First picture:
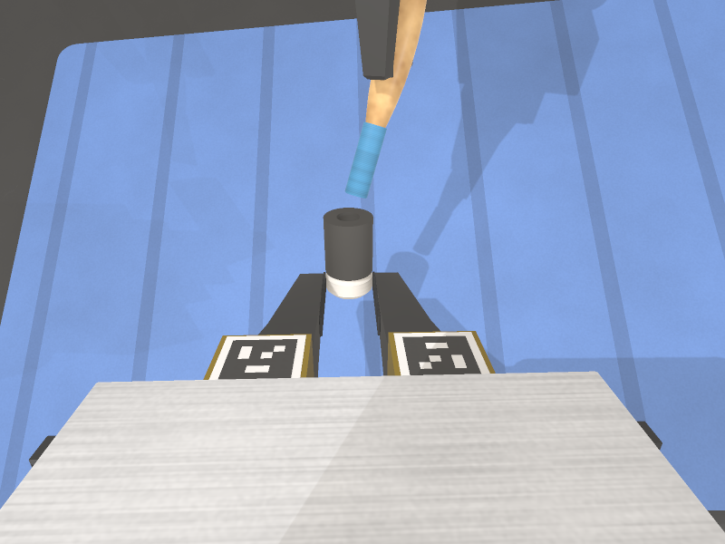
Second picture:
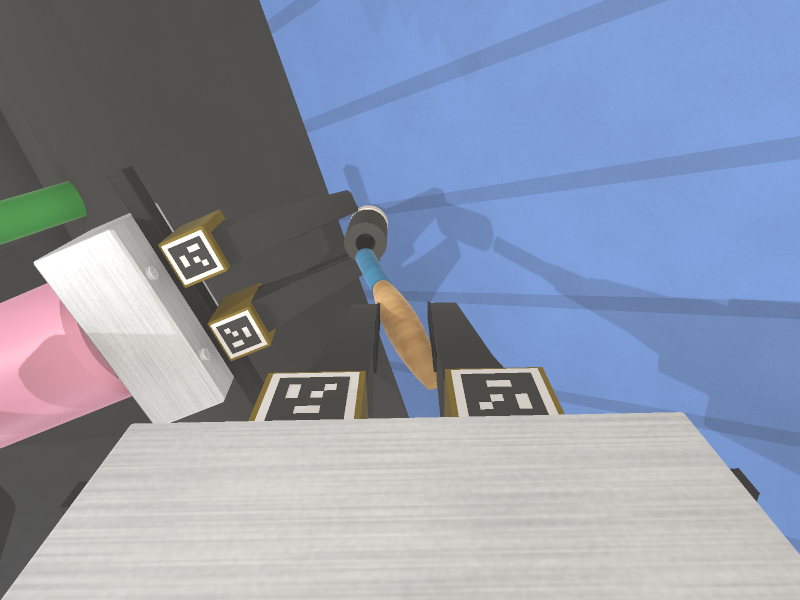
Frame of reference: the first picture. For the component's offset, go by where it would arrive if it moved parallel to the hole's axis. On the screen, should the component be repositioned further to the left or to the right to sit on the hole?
It should be repositioned further to the left.

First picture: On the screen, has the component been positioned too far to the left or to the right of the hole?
It has been positioned too far to the right.

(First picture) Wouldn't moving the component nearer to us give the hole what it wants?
No

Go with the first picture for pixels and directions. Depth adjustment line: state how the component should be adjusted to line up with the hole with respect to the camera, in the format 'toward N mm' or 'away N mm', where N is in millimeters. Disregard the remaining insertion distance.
away 1 mm

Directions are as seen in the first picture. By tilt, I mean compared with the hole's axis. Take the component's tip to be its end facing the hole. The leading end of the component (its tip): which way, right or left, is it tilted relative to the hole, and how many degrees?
Left, 16°

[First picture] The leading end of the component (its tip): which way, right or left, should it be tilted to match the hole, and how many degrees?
Right, 16°

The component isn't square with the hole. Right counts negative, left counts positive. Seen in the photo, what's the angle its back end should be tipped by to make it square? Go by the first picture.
16°

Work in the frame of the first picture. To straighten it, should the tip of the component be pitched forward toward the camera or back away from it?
The tip should be pitched back away from the camera.

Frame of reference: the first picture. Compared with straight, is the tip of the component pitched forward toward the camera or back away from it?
The tip is pitched forward toward the camera.
